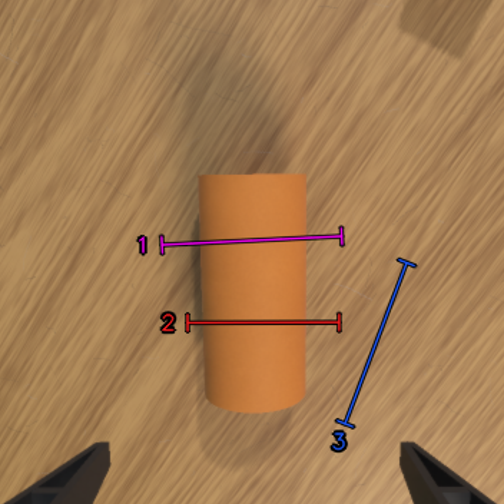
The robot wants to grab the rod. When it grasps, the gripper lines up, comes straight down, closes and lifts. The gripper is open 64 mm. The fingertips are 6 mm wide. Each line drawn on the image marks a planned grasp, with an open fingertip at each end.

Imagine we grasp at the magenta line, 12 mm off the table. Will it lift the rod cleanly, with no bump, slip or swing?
Yes.
